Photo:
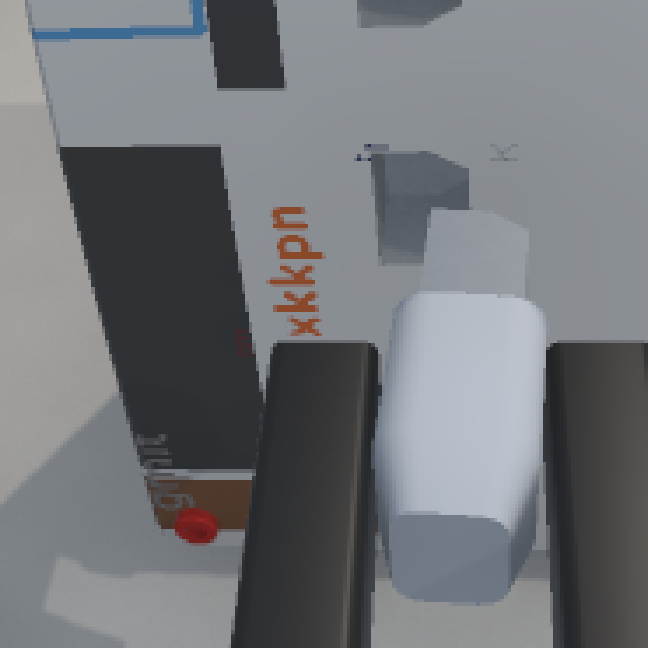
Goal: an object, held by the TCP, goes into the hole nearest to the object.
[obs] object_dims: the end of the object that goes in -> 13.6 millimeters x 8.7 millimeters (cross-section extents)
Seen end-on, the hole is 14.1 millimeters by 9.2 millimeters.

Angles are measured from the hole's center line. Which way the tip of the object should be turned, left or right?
It should be turned to the left.
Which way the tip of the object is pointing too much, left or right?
It points too much to the right.
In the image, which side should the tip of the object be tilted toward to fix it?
Left
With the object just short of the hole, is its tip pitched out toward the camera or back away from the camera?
Out toward the camera
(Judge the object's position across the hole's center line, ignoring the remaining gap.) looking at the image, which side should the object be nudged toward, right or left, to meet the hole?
left
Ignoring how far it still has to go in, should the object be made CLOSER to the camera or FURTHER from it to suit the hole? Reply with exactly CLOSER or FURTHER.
FURTHER
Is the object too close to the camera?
Yes.
